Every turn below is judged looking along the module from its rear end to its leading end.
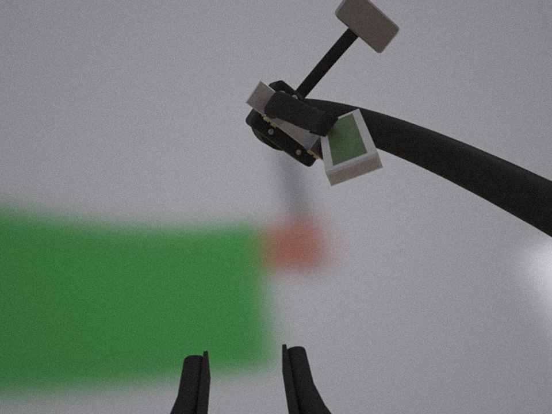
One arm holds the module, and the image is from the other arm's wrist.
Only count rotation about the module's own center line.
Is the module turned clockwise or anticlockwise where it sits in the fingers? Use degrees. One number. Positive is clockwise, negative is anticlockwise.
-27
